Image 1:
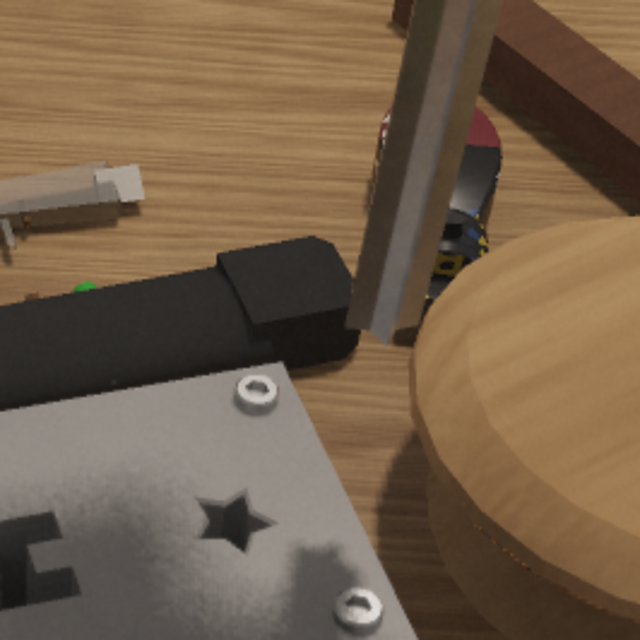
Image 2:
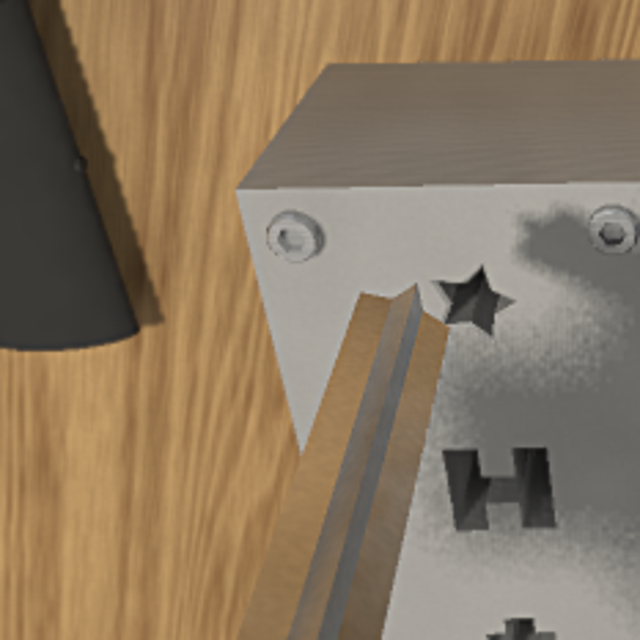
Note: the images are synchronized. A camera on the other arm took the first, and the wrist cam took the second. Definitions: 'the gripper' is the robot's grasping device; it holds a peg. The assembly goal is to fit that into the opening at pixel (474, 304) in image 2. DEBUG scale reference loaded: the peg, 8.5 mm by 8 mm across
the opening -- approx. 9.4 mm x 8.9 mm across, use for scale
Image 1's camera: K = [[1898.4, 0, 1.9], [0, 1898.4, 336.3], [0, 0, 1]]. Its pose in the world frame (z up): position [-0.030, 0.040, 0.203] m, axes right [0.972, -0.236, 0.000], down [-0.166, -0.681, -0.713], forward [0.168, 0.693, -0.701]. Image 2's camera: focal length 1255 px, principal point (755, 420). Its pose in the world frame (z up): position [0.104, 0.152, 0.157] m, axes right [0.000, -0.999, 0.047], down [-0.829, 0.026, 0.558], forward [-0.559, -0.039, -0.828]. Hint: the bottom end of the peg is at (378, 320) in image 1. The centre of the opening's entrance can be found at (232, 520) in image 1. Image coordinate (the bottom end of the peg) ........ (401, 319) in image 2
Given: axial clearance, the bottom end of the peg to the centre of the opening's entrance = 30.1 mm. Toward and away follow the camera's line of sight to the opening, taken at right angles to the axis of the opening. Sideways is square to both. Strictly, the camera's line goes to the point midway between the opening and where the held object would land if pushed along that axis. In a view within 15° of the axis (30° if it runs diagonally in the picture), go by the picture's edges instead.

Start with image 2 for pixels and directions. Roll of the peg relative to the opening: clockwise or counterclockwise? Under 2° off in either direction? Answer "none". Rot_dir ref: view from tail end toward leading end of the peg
clockwise
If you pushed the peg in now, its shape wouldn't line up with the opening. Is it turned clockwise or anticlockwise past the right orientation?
It's turned clockwise past it.
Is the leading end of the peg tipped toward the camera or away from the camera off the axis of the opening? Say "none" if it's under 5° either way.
none
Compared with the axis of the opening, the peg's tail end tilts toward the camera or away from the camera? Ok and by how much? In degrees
toward, 1.4°
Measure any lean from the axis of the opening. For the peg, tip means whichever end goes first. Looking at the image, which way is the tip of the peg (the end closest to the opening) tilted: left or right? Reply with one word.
left
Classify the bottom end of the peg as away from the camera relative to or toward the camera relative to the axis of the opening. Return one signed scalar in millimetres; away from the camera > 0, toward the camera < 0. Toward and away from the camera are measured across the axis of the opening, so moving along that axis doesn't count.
-13.4
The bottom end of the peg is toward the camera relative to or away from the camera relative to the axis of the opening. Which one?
toward
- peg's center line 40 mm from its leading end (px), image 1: (444, 38)
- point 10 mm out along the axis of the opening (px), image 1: (239, 466)
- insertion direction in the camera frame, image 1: [0.00, 0.71, 0.70]
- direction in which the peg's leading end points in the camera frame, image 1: [-0.02, 0.68, 0.73]
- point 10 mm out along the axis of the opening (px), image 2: (461, 347)
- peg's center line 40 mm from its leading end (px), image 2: (315, 615)
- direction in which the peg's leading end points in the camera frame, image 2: [-0.09, -0.55, 0.83]
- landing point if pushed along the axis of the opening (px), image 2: (451, 187)
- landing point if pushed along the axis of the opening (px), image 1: (345, 494)
